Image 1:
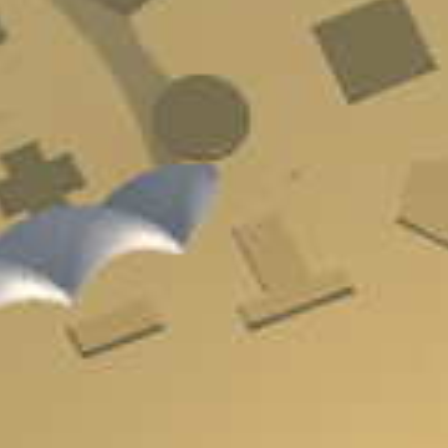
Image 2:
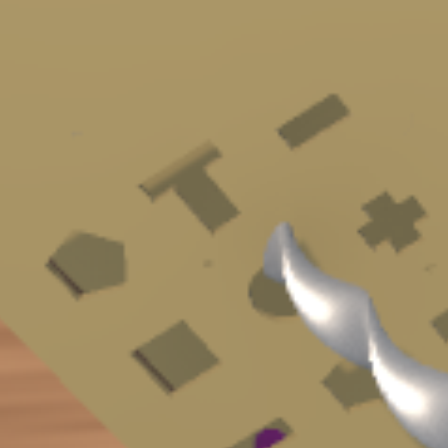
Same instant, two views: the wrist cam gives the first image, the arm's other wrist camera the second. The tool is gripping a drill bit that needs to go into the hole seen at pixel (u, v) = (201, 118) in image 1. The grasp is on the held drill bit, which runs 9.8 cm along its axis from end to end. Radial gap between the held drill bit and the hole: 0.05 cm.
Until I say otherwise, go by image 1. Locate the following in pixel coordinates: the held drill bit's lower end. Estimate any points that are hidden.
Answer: (194, 200)
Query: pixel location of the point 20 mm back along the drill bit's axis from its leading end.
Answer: (92, 242)
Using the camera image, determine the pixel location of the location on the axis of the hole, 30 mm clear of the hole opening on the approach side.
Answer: (210, 264)
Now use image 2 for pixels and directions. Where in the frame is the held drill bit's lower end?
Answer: (277, 250)
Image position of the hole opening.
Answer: (284, 292)
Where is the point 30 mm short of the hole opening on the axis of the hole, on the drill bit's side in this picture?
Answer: (279, 412)
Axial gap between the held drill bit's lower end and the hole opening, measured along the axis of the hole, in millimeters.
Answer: 2.5 mm
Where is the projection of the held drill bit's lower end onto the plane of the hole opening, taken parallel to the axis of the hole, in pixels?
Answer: (278, 241)
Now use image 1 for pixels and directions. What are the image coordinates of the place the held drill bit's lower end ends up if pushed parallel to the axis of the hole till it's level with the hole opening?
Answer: (194, 189)
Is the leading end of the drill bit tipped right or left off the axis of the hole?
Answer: Right
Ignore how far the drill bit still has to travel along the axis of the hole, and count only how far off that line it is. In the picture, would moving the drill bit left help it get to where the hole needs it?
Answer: No
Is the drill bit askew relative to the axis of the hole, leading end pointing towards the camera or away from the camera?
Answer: Away
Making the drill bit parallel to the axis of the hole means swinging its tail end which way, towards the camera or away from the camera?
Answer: Away
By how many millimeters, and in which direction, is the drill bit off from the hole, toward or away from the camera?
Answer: 7.4 mm away from the camera
